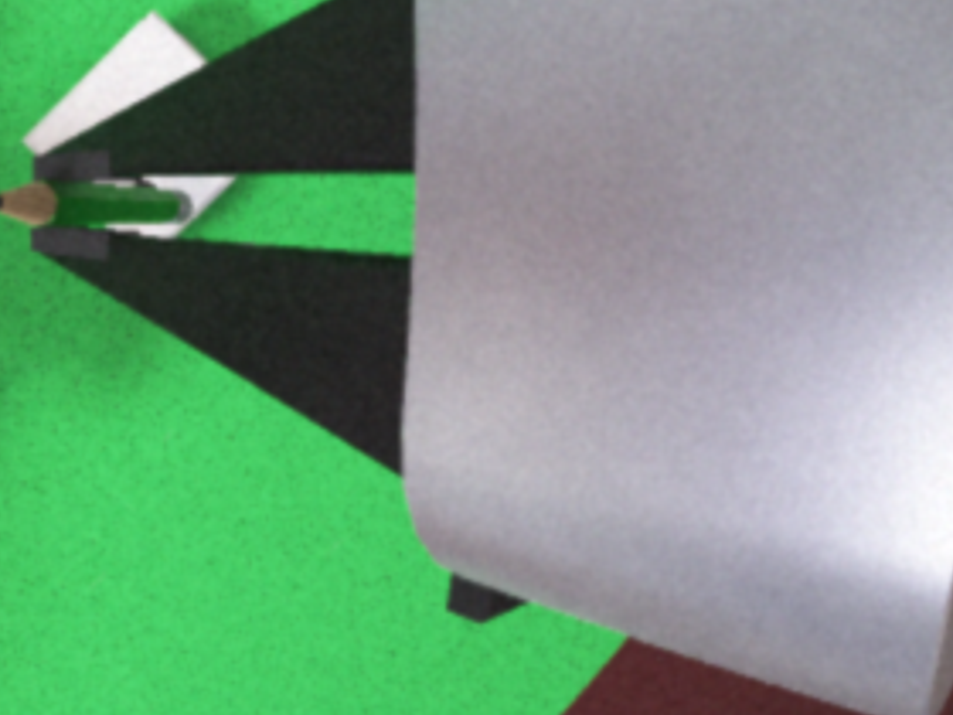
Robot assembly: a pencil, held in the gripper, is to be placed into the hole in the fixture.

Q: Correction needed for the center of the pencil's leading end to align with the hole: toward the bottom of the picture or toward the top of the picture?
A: Up

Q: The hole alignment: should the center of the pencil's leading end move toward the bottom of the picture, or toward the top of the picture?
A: Up

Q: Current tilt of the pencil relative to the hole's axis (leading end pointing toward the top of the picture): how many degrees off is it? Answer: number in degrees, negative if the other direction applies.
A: -2

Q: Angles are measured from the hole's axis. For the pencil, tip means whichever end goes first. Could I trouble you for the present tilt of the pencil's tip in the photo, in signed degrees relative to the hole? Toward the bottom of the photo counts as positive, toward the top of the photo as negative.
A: +2°
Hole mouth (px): [145, 196]
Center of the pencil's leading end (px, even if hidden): [177, 206]
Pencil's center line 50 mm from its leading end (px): [108, 205]
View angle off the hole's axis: 1°

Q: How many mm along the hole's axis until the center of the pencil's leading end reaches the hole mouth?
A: Unclear from nearly end-on: roughly 29 to 62 mm. A side view would help.
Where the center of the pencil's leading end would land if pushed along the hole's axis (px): [172, 203]
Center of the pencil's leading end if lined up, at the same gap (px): [145, 198]
